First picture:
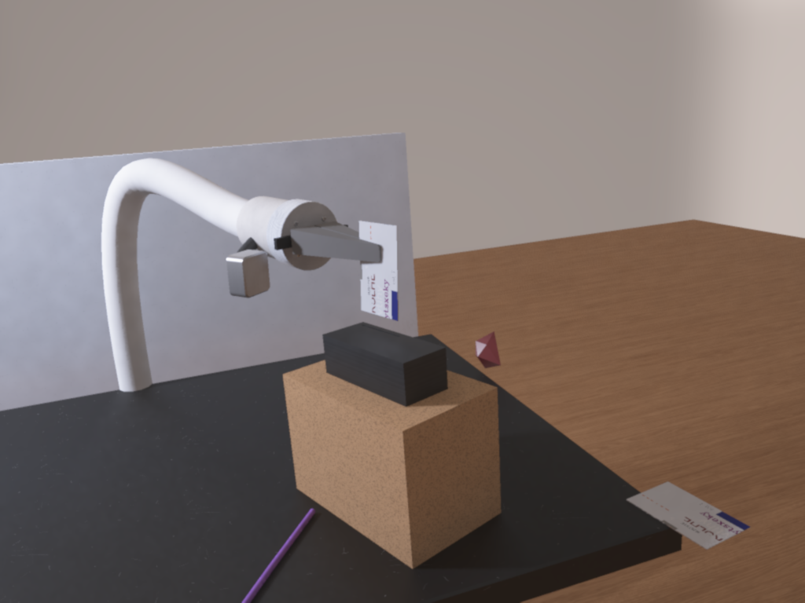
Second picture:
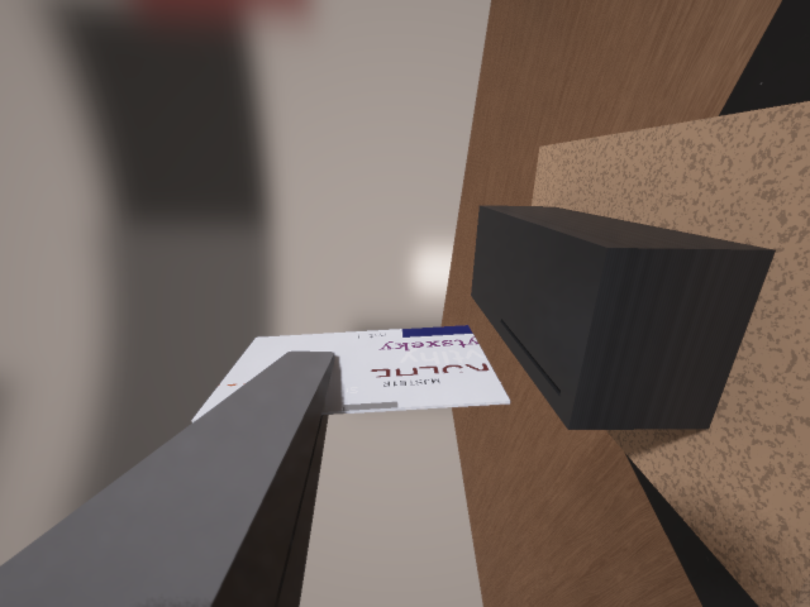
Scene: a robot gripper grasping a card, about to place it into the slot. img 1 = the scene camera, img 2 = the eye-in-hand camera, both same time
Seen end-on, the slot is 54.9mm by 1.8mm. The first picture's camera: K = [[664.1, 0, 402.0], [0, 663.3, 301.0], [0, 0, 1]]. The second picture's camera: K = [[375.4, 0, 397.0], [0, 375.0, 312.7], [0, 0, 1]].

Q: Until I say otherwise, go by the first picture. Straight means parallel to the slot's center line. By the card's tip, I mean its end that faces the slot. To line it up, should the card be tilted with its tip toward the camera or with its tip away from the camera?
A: Tilt it 2° with its tip away from the camera.
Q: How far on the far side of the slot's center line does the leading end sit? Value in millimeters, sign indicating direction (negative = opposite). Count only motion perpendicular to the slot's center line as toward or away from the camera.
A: 2.5
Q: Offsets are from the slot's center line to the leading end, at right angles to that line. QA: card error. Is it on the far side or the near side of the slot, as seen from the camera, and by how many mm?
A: Far side, 2.5 mm
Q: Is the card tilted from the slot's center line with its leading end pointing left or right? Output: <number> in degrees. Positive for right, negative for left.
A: -3
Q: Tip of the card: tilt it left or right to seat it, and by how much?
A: Right by 3°
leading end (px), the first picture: (379, 315)
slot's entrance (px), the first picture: (380, 330)
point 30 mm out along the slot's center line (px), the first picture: (377, 299)
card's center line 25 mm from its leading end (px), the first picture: (378, 289)
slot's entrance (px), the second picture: (524, 349)
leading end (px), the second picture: (485, 356)
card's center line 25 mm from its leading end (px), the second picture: (411, 360)
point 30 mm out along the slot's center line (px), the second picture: (437, 349)
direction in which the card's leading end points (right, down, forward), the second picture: [1.00, -0.06, 0.01]
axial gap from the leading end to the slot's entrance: 13.8 mm
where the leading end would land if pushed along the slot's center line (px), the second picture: (525, 356)
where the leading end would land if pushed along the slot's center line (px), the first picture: (380, 329)
